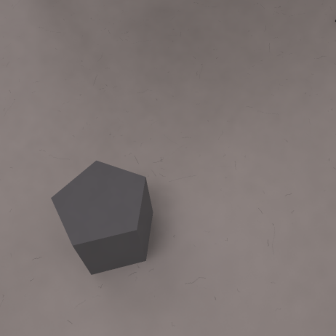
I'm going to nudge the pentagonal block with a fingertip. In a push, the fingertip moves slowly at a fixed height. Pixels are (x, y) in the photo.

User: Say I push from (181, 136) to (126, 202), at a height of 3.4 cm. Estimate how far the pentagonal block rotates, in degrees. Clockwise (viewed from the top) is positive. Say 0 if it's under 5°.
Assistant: 19
